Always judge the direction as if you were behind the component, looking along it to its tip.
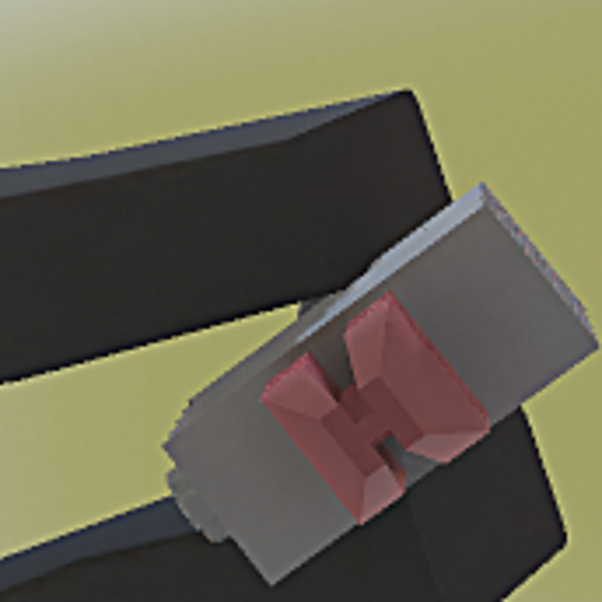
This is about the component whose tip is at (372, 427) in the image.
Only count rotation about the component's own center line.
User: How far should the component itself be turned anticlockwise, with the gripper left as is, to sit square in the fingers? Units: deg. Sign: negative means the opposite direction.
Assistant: 19.5
